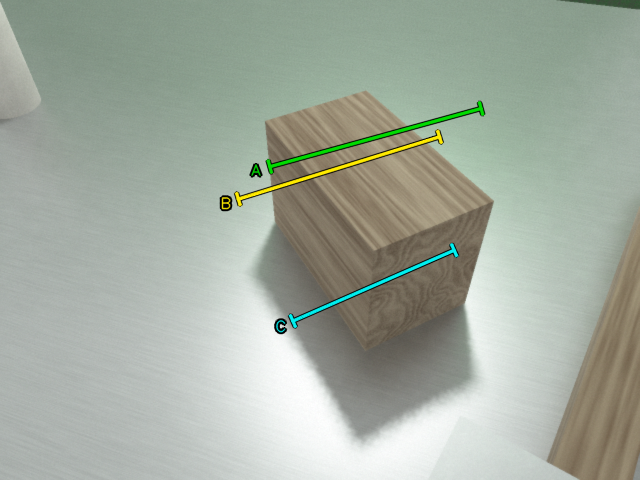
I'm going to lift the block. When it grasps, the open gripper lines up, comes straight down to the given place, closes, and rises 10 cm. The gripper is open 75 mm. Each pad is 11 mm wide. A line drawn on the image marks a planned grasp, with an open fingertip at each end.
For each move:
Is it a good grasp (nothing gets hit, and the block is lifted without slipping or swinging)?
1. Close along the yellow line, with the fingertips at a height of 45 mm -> Yes.
